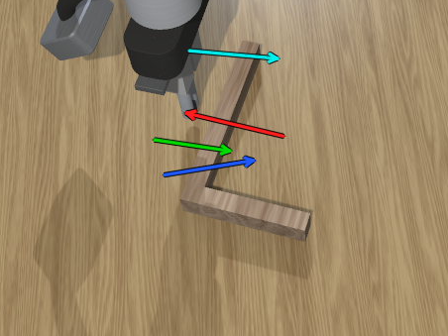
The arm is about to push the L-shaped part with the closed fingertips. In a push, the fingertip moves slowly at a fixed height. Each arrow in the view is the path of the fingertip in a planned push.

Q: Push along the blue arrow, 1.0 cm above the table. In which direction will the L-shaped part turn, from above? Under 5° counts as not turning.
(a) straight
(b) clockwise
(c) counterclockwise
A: c
